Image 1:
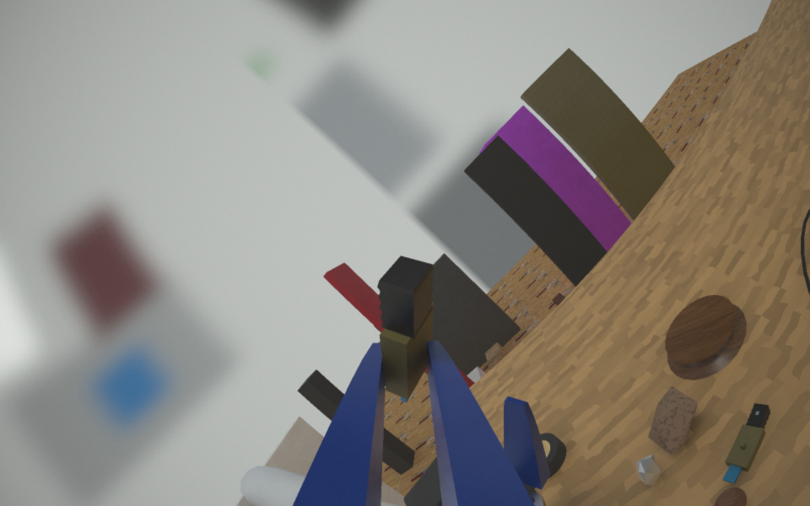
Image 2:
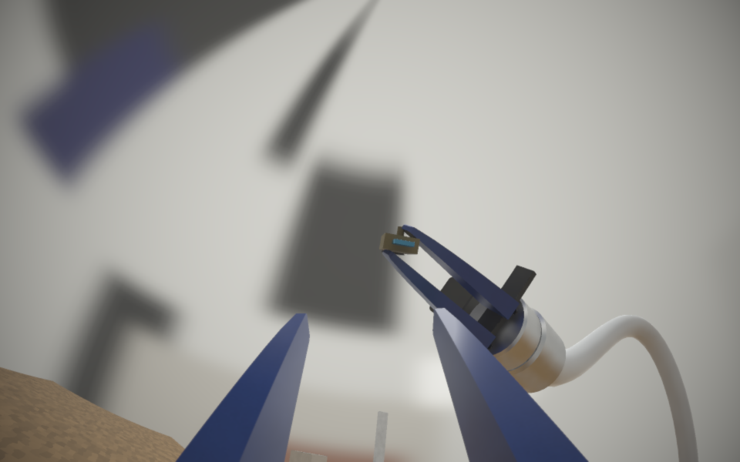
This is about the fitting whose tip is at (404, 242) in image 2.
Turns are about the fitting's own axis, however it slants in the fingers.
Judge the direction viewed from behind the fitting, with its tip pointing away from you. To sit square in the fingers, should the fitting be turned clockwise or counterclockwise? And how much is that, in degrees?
counterclockwise, 28.1 degrees
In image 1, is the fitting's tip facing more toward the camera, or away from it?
away
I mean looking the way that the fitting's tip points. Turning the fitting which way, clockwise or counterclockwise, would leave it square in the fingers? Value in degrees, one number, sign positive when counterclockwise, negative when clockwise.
28.1
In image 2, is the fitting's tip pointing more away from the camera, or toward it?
toward
